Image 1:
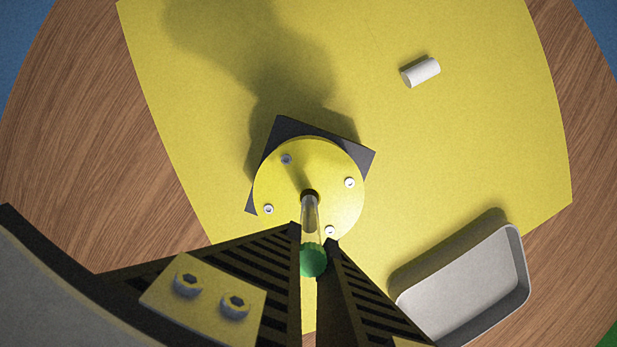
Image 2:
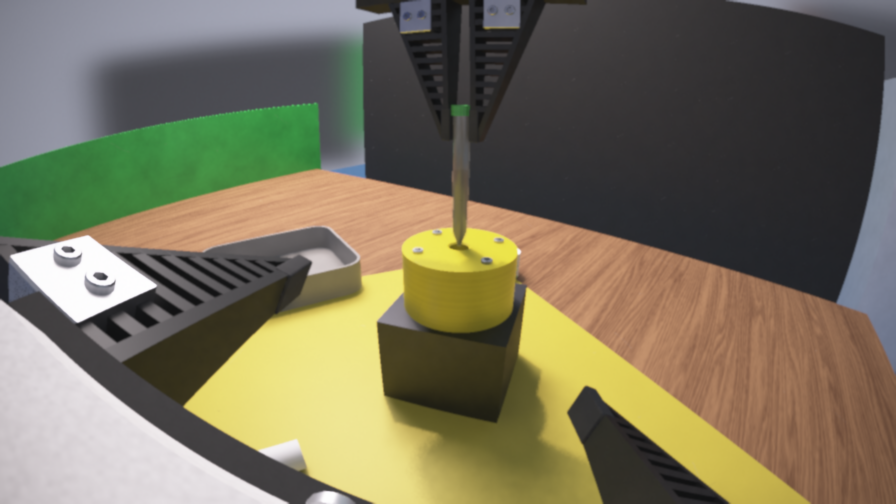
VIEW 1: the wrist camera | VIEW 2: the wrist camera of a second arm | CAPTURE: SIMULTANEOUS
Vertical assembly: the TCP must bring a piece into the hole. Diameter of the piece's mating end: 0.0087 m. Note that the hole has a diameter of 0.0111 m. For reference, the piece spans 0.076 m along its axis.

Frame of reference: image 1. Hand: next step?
It's lined up and straight, so guide it straight in.
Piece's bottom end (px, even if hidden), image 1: [309, 198]
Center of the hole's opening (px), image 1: [309, 198]
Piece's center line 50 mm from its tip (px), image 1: [309, 232]
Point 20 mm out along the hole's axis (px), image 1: [309, 209]
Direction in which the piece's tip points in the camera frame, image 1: [0.00, -0.19, 0.98]
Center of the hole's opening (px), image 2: [459, 246]
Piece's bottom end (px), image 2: [459, 245]
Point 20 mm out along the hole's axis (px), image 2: [460, 211]
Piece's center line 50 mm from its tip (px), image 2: [461, 155]
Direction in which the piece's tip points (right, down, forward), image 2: [-0.01, 0.92, 0.39]
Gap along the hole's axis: 0.2 mm
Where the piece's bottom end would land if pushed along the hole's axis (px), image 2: [459, 245]
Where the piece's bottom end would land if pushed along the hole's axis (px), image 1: [309, 198]
